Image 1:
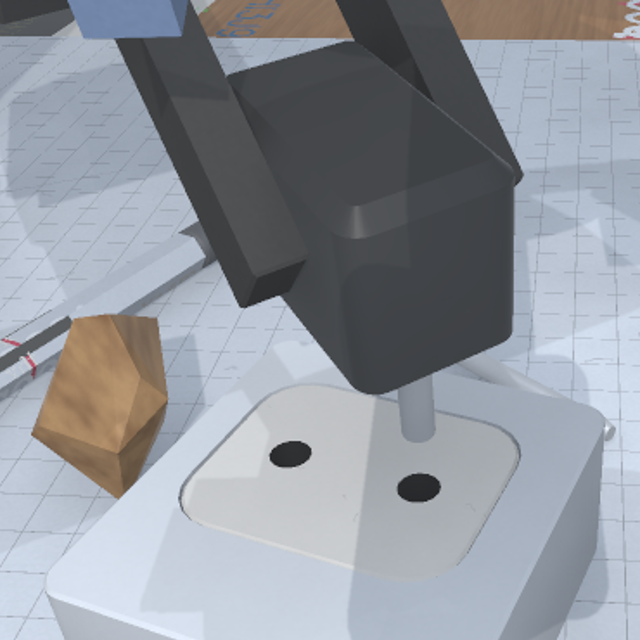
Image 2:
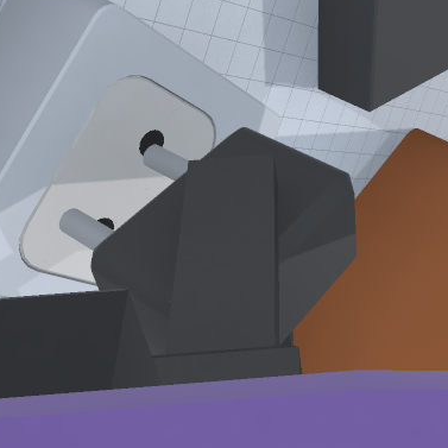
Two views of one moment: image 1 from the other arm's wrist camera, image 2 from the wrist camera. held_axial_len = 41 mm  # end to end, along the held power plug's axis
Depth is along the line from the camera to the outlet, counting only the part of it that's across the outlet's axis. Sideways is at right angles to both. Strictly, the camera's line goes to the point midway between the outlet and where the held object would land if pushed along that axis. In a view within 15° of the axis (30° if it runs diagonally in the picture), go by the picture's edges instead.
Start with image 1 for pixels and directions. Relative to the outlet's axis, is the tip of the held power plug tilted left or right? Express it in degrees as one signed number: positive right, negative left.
1
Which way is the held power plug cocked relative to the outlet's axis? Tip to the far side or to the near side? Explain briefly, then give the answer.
If it were straight, the held power plug would be seen about 54° from end-on
It's seen about 46° from end-on
Its rear end leans 54 - 46 = 8° to the near side, so its tip points to the far side
Final answer: Far side
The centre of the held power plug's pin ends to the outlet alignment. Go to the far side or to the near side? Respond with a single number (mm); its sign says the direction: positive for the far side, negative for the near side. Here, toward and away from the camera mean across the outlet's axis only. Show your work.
Image 1: tip at [383, 390], outlet at [353, 470]
Image 2: tip at [110, 185], outlet at [126, 187]
Let g be the gap along the axis, d the offset away from image 1's camera, and s the offset to the right in image 1
s ≈ 5.2 mm
In image 1 it looks 10.1 mm out along the axis: 0.76 g + 0.65 d - 0.02 s = 10.1
In image 2 it looks -2.3 mm out along the axis: 0.69 g - 0.55 d - 0.46 s = -2.3
Solving: g = 6.5 mm, d = 8.0 mm
Final answer: -8.0
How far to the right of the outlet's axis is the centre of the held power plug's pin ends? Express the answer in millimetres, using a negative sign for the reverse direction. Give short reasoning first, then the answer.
Tip at [383, 390], outlet at [353, 470]
Gap along the axis ≈ 6.5 mm
Pushed straight in, it lands at [387, 428]
Its miss has a component of 38.4 px right
Scale that way ≈ 7.46 px/mm
Offset = 38.4 / 7.46 = 5.1 mm
Final answer: 5.1
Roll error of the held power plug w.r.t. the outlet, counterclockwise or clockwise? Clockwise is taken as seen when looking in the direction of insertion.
Clockwise
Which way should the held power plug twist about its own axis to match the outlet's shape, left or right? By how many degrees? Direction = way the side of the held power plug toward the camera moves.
Right, 36 degrees
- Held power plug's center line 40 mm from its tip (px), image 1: [352, 121]
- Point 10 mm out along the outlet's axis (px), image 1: [345, 410]
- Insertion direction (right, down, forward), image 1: [0.02, 0.79, 0.61]
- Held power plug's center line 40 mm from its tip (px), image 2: [292, 286]
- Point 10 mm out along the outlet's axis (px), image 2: [158, 209]
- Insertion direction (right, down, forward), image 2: [-0.74, -0.37, 0.56]
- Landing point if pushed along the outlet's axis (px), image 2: [90, 171]
